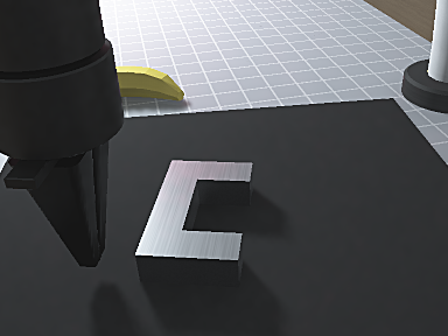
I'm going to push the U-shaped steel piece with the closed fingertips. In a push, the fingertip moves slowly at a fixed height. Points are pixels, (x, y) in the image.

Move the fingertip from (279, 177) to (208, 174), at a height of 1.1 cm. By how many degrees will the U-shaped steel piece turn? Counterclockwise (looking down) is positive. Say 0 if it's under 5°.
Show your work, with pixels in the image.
In the image, it goes mostly left.
The center of mass is at (193, 216).
The push's line passes above the center of mass.
Pushing left, above the center of mass, turns it counterclockwise.
Answer: 26
